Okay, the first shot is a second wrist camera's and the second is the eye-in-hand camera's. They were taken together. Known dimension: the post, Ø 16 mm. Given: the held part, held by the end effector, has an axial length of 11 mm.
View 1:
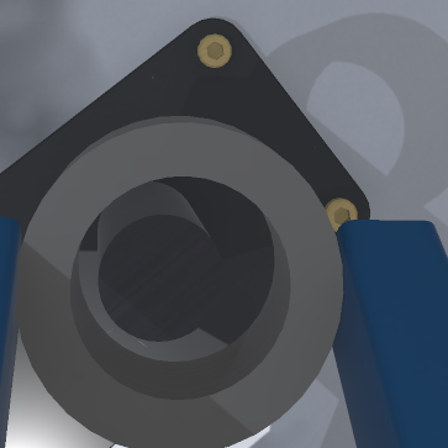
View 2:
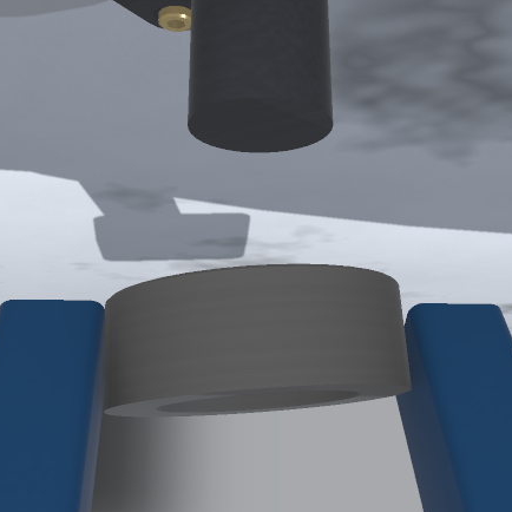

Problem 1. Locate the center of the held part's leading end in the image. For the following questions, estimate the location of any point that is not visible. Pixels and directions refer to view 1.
[177, 261]
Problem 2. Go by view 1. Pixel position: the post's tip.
[161, 277]
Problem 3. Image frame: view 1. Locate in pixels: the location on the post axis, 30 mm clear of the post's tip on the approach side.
[185, 357]
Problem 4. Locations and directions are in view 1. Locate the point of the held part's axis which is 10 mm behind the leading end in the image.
[181, 285]
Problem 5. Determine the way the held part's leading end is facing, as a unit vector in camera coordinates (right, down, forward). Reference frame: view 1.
[-0.08, 0.05, 1.00]
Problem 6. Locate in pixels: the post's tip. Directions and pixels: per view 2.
[260, 127]
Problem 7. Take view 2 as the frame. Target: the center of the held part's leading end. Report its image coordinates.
[253, 297]
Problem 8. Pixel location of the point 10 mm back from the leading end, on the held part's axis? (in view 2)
[258, 394]
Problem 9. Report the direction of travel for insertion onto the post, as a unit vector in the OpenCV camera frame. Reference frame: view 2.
[-0.02, -0.92, 0.40]
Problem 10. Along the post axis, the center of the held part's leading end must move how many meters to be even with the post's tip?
0.017 m
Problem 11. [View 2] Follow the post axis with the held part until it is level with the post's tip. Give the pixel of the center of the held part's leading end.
[253, 146]
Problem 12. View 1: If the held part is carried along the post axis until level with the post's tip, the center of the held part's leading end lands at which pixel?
[164, 230]
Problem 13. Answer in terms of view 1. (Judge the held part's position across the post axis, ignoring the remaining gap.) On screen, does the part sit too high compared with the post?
Yes
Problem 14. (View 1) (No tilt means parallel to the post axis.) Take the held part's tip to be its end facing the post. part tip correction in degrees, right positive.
-3
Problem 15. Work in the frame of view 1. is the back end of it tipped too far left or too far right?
left
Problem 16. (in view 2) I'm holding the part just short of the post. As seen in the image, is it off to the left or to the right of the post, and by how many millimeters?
To the left, 1 mm
